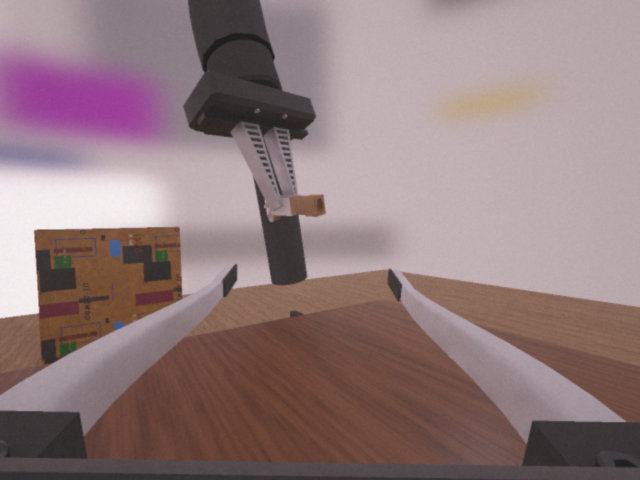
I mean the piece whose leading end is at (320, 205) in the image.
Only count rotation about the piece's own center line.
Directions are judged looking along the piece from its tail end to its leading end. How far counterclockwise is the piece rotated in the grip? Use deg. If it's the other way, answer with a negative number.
-8
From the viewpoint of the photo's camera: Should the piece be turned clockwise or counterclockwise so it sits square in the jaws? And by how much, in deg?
8 degrees clockwise
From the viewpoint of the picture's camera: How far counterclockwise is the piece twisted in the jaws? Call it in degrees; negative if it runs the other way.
8
